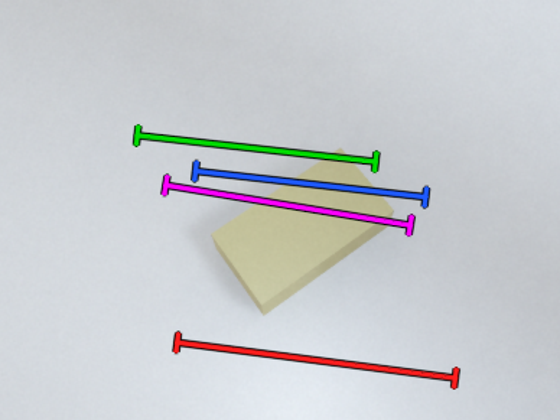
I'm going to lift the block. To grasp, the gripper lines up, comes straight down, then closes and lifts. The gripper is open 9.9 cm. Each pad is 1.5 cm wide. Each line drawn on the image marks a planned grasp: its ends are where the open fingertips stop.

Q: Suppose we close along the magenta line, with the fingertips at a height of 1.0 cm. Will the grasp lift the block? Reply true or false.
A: true
